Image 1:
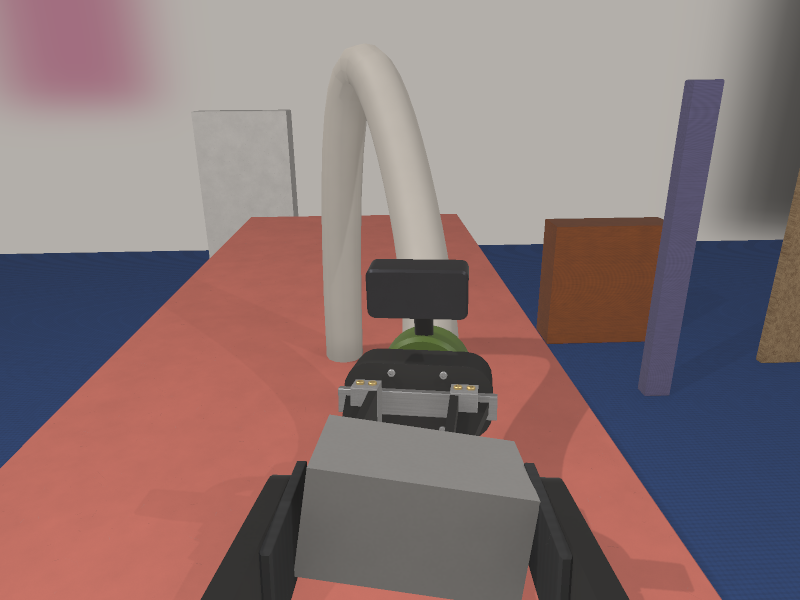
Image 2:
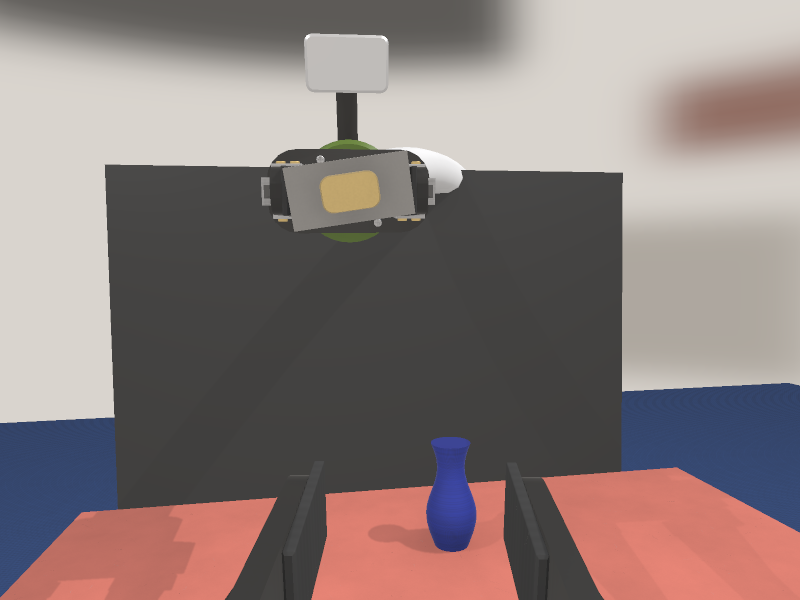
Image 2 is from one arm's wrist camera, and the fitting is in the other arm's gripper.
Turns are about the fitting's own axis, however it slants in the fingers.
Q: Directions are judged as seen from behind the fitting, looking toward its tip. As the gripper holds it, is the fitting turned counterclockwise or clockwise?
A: clockwise
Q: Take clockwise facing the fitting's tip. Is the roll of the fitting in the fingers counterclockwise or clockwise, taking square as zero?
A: counterclockwise
